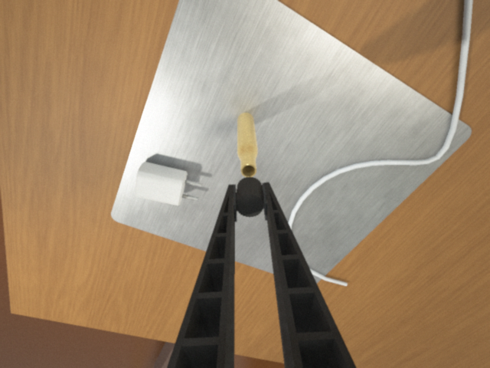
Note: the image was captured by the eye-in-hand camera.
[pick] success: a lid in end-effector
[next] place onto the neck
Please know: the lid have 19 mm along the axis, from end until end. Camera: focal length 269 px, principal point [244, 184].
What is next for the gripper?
It's lined up and straight, so push it straight on.

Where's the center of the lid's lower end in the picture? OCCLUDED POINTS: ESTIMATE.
[249, 187]

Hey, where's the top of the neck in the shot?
[248, 170]

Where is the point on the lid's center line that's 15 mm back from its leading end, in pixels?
[249, 202]

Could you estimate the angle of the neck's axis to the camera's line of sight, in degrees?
31°

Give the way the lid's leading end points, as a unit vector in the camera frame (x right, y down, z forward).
[0.01, -0.53, 0.85]

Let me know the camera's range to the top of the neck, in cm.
18.1 cm

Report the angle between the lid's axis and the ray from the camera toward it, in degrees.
33°

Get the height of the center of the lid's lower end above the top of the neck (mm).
19.5 mm

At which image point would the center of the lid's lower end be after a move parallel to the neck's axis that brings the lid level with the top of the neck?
[248, 171]
